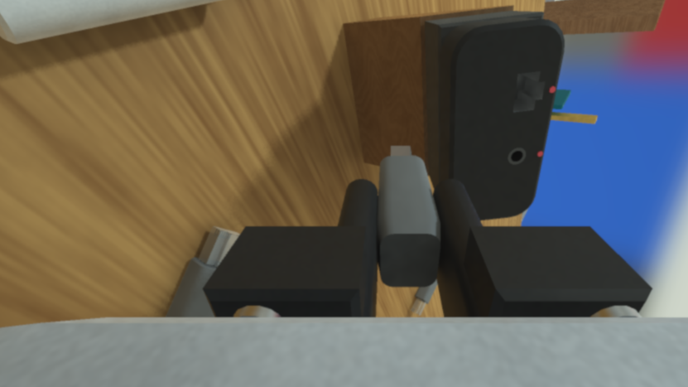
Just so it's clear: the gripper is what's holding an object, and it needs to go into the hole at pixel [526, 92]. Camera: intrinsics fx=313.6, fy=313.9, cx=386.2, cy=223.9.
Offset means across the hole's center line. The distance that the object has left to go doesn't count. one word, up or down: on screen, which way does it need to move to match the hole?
up
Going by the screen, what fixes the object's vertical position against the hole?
Bring it higher
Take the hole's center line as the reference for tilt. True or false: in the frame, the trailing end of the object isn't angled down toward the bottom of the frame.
True
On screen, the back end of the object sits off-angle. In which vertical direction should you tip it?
Down
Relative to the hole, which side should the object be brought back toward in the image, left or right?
Right
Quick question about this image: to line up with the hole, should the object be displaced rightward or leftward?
It should be displaced rightward.
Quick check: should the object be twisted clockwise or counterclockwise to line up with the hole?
counterclockwise
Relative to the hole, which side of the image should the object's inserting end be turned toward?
Left
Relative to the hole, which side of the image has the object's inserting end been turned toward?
Right
